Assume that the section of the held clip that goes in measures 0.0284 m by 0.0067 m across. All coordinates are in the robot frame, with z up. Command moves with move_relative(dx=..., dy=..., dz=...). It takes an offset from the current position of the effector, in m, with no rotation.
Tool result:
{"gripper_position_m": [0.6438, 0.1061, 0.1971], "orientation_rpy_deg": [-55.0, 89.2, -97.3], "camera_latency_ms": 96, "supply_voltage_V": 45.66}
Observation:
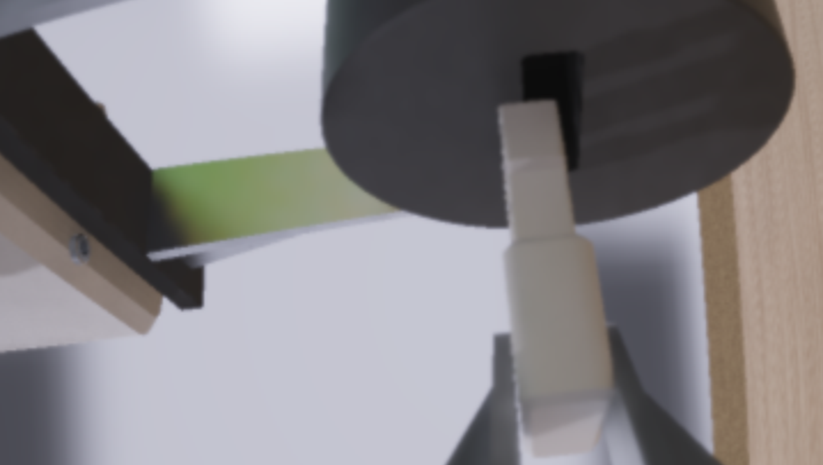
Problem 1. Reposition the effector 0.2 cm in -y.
move_relative(dx=0.0000, dy=-0.0020, dz=0.0000)
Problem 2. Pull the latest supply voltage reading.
45.66 V
